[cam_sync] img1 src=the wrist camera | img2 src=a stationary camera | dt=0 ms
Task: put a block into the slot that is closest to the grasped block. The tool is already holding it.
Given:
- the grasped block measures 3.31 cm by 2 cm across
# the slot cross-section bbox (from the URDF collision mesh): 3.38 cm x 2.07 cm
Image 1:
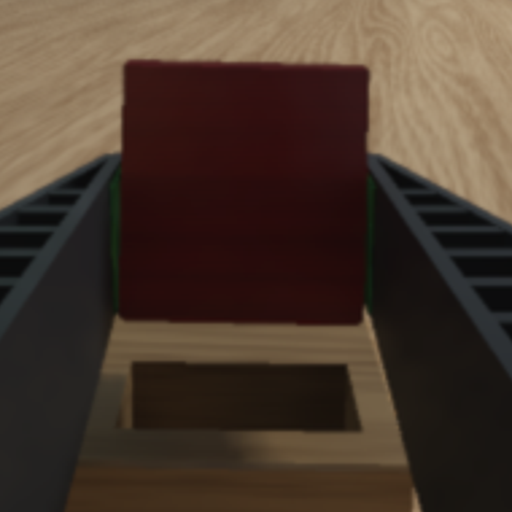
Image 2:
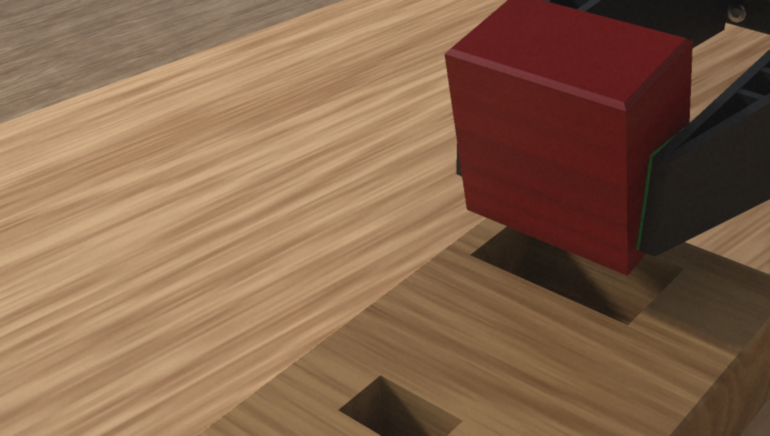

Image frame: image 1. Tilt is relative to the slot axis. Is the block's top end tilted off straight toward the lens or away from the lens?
Away from the lens, 11 degrees.

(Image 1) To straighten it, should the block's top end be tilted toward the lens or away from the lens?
Toward the lens, 11 degrees.

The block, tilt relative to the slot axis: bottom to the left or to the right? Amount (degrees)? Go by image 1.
0 deg

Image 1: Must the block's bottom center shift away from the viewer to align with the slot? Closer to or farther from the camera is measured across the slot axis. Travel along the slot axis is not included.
no

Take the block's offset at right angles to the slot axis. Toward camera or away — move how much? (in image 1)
2 mm toward the camera.
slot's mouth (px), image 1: (239, 394)
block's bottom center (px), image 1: (240, 309)
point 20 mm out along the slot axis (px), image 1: (241, 264)
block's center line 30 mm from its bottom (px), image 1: (245, 103)
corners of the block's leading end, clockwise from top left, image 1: (138, 294), (342, 299), (356, 326), (124, 321)
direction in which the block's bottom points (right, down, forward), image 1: [-0.02, 1.00, 0.03]
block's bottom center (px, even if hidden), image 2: (574, 211)
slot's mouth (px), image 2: (575, 261)
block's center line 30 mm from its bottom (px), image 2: (567, 72)
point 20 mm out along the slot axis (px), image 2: (583, 170)
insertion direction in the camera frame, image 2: [0.03, 0.83, 0.56]
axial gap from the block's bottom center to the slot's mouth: 12 mm
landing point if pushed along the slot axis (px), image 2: (570, 266)
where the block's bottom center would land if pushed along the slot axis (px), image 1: (239, 387)

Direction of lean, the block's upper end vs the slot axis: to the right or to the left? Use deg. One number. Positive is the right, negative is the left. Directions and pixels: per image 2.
-5

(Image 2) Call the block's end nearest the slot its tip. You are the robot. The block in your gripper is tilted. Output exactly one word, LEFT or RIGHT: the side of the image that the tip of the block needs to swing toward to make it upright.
LEFT

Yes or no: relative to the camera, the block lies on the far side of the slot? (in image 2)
No

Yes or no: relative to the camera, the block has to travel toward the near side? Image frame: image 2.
No
